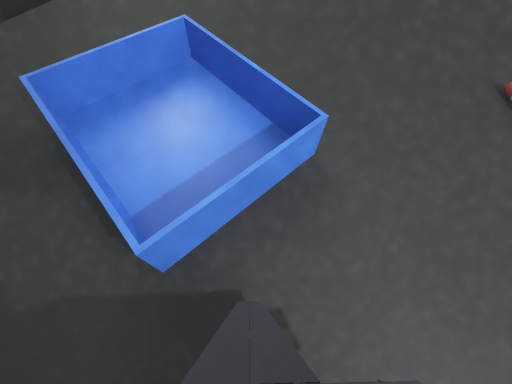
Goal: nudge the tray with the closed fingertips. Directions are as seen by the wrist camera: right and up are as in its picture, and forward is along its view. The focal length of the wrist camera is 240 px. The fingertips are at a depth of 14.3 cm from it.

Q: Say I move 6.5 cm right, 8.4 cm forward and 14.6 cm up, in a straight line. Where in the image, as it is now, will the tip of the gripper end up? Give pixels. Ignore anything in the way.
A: (320, 109)

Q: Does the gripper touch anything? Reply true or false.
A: true
